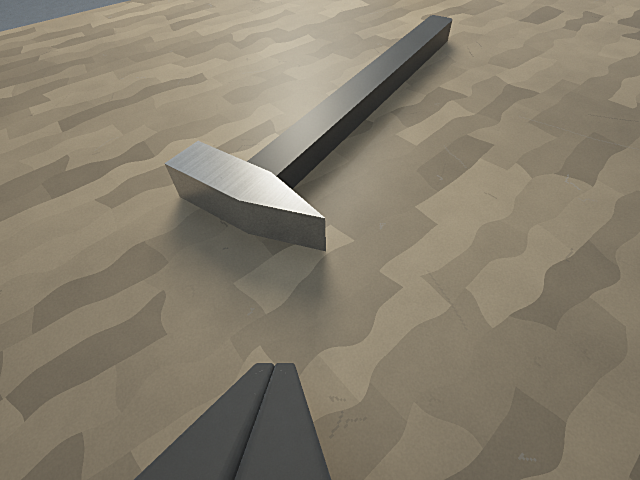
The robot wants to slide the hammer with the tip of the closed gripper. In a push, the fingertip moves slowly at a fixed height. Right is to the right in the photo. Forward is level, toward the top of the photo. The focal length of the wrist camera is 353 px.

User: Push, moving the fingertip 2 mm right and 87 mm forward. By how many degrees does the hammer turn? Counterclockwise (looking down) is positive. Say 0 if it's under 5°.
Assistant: 21
